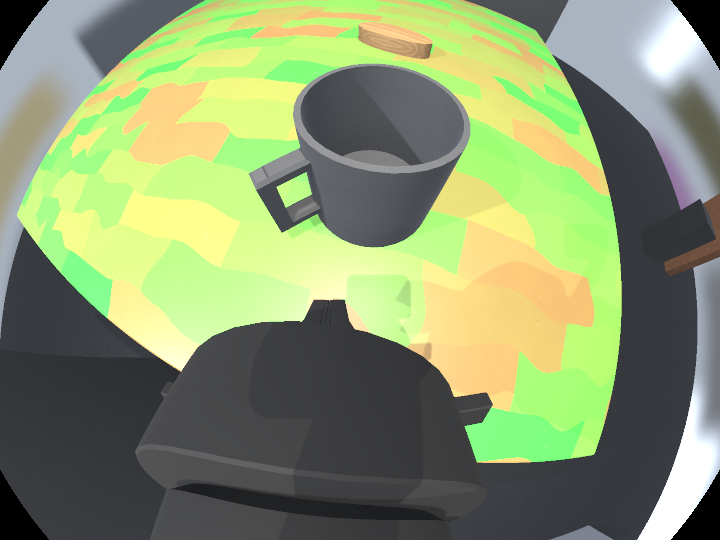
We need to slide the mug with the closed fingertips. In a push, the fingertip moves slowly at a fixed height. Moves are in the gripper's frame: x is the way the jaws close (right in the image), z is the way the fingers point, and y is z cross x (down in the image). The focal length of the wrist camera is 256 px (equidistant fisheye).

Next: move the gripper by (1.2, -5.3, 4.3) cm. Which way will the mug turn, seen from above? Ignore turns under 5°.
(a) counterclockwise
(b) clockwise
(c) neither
c
